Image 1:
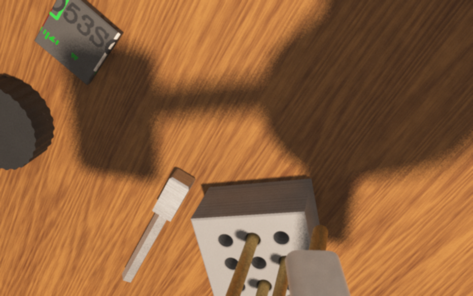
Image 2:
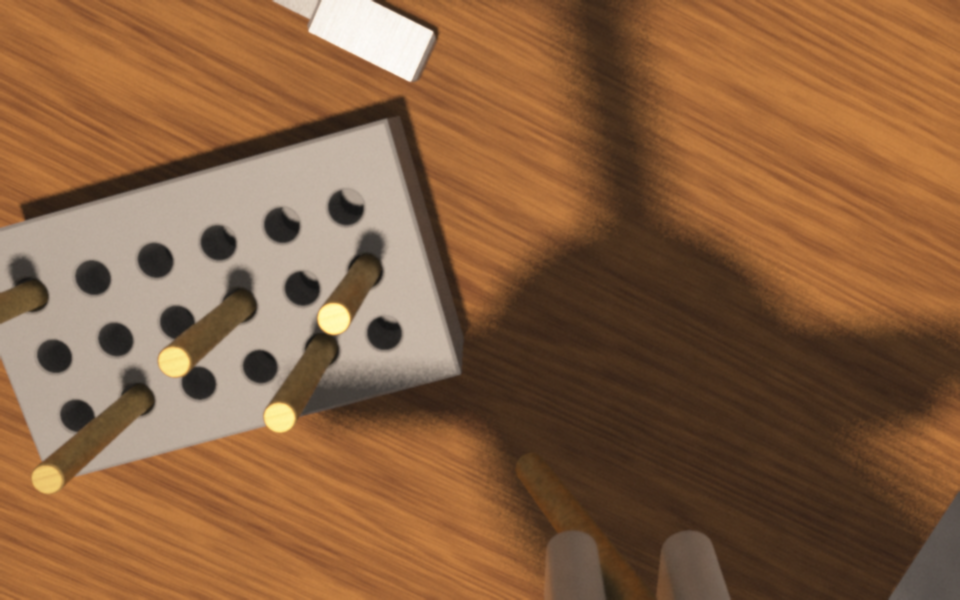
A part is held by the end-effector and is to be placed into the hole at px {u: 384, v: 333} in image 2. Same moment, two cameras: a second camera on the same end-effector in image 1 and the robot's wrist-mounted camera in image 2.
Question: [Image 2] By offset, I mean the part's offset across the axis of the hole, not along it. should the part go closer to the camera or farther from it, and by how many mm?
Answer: closer to the camera, 14.5 mm
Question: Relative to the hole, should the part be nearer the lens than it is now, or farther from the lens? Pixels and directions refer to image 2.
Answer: Nearer
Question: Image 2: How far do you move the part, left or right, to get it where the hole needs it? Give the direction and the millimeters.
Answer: 31.3 mm left
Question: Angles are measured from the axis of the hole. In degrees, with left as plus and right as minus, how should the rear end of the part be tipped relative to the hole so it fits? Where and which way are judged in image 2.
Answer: +13°
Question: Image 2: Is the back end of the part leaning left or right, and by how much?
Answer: Right, 13°
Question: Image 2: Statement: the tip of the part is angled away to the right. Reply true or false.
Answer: false
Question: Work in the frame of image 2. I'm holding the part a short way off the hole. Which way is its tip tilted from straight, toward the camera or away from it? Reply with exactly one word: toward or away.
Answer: away
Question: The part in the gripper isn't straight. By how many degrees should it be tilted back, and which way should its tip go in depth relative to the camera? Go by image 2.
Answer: 2°, tip toward the camera
